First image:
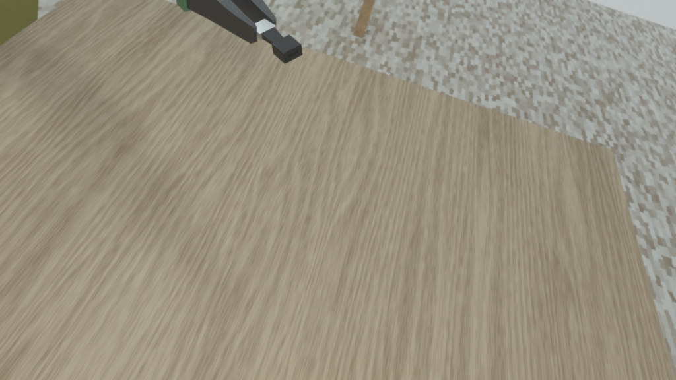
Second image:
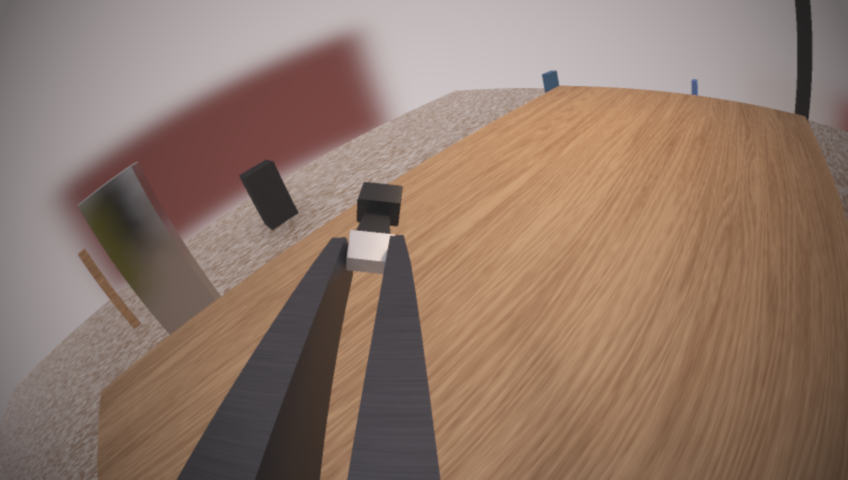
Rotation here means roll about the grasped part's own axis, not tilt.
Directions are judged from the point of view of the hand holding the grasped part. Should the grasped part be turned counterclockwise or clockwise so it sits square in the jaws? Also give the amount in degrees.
Counterclockwise, 10°
